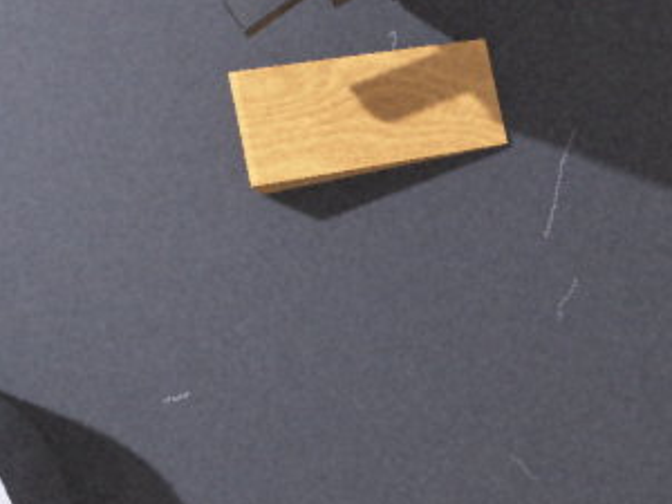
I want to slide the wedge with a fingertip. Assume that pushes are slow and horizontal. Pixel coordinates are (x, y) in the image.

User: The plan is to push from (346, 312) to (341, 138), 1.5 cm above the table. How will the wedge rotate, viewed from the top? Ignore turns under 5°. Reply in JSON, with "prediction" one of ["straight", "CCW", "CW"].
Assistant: {"prediction": "straight"}
